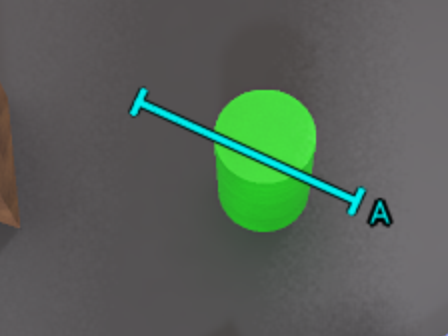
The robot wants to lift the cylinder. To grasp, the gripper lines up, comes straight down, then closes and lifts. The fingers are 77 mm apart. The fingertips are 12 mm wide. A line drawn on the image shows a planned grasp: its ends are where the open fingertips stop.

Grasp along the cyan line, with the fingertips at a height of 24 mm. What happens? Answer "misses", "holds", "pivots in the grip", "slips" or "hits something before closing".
holds
